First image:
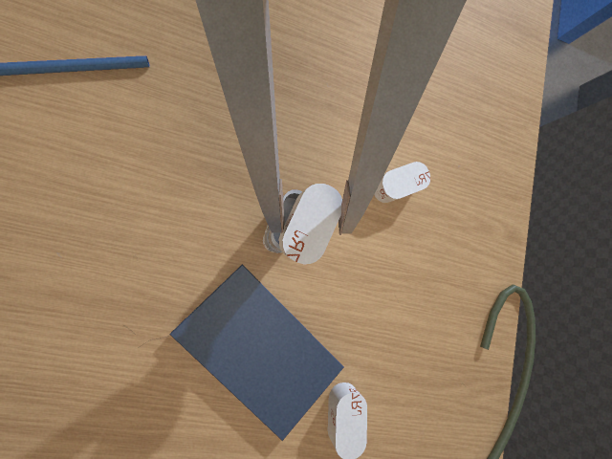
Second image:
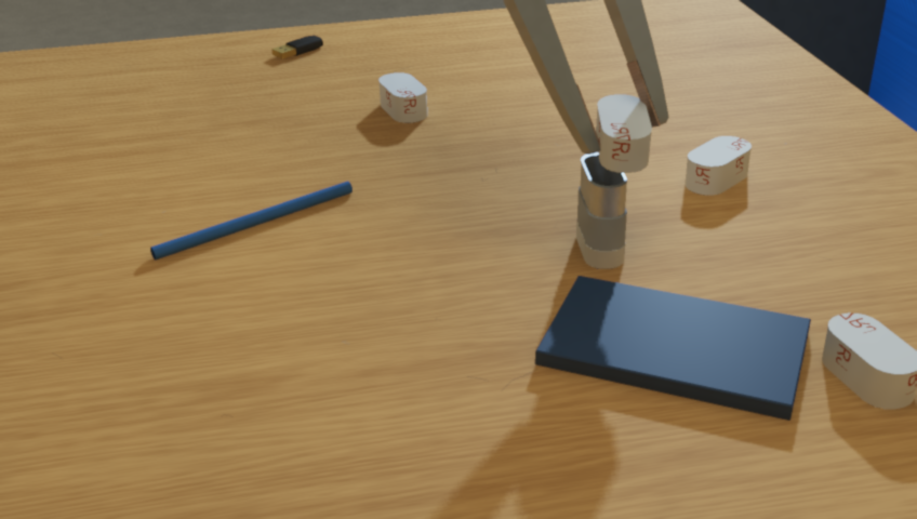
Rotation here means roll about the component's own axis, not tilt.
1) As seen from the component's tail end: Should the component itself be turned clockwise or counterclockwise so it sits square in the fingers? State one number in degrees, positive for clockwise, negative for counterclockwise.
-24
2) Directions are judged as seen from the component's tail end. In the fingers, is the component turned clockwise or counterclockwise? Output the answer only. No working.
Clockwise
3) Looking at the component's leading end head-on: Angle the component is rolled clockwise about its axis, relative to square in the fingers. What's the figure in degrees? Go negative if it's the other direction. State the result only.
-24
